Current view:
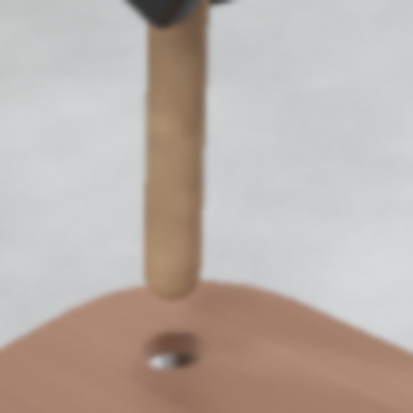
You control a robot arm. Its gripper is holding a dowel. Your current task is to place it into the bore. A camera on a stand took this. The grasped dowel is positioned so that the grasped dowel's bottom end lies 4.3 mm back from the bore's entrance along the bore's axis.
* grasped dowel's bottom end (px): x=171, y=297
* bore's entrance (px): x=174, y=349
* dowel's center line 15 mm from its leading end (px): x=175, y=146
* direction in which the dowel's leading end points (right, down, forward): [-0.04, 0.94, 0.35]
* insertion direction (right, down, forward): [0.04, 0.86, 0.50]
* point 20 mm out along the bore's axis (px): x=160, y=163
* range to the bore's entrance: 21.7 cm
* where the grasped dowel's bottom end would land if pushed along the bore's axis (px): x=174, y=336
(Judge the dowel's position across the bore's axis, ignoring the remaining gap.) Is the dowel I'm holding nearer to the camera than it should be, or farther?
It's farther than it should be.
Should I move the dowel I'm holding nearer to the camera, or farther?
I should move it nearer.
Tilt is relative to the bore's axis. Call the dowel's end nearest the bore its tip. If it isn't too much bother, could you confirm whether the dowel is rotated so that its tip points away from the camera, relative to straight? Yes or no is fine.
No
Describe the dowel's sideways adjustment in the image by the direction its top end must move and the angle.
Left, 5.3°
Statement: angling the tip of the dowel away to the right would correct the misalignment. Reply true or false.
true
